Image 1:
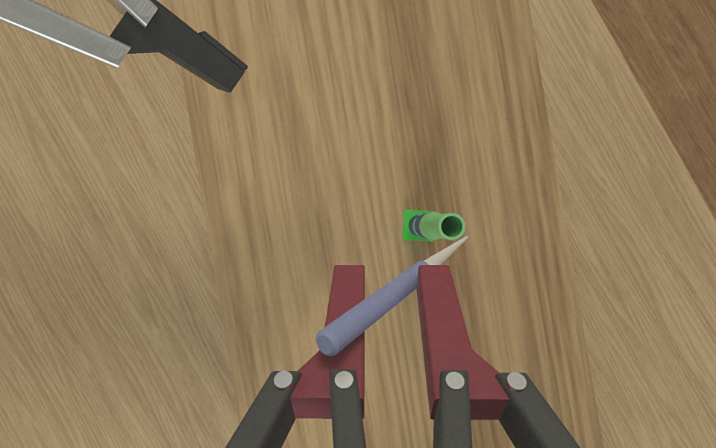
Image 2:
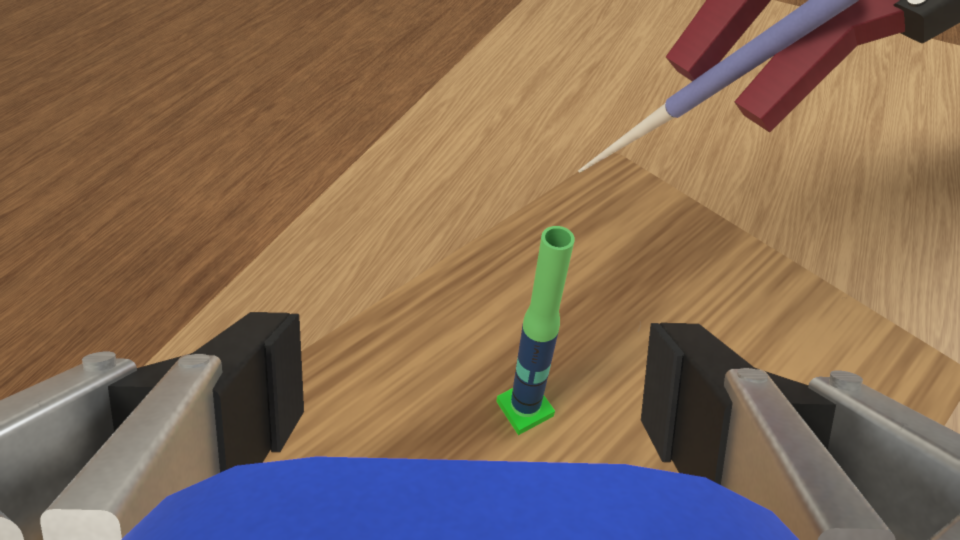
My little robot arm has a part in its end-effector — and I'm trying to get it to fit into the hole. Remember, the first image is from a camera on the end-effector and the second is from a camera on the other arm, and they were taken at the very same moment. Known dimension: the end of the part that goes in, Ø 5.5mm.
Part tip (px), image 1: (466, 237)
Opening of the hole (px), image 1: (451, 226)
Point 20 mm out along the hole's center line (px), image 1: (459, 226)
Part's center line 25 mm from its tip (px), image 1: (446, 253)
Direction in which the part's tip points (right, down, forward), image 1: [0.53, -0.22, 0.82]
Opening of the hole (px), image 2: (558, 237)
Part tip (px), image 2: (579, 171)
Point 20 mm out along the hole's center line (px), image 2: (564, 202)
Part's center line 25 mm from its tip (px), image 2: (624, 140)
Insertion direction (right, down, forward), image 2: [-0.04, 0.65, 0.76]
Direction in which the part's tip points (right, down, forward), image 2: [-0.50, 0.29, 0.81]
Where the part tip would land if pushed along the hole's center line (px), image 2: (566, 233)
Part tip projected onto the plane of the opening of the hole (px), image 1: (451, 235)

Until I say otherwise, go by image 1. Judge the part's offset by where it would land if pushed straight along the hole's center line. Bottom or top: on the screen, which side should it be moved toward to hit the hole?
top

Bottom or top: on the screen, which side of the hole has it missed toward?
bottom

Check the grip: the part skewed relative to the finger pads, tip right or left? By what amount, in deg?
31° right

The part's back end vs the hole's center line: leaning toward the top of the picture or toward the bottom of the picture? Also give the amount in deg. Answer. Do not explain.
13° down

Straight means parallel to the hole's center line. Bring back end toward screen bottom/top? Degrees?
Toward screen top, 13°

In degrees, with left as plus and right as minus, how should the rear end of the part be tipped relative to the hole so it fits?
-31°

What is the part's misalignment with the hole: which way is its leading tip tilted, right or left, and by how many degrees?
Right, 31 degrees

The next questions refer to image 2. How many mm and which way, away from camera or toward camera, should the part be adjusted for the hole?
3 mm toward the camera.

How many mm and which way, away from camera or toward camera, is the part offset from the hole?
3 mm away from the camera.
